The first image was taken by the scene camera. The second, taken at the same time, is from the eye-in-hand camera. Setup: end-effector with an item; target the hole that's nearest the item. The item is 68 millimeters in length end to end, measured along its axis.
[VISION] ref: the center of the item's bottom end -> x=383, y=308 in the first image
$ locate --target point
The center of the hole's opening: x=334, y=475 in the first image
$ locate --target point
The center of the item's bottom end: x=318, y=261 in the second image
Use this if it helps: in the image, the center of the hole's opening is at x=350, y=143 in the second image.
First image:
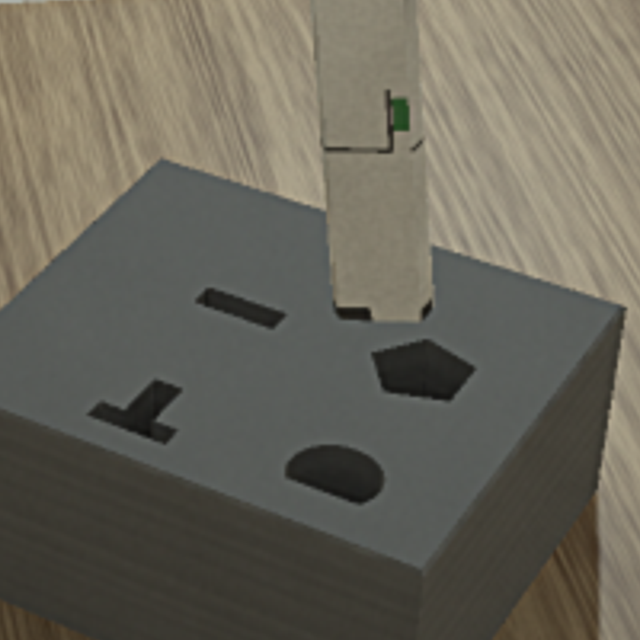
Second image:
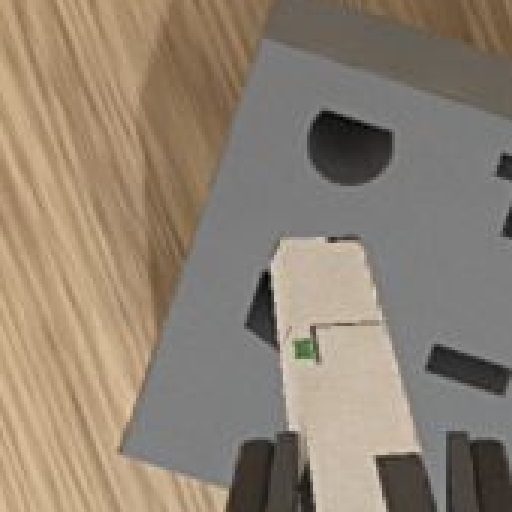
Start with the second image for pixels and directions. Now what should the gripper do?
Tilt the item's back end 8° to the left, pivoting on its leading end. Turn it 19° clockwise, as seen from its back end. Move the item 2.6 mm to the right and 8.4 mm toward the viewer. Then guide it straight in.
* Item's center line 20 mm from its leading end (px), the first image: x=374, y=168
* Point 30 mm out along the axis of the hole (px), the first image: x=352, y=275
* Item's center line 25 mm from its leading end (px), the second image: x=337, y=358
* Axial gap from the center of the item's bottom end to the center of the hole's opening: 20.2 mm
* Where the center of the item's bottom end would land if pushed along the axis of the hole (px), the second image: x=325, y=200
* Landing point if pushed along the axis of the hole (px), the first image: x=370, y=439
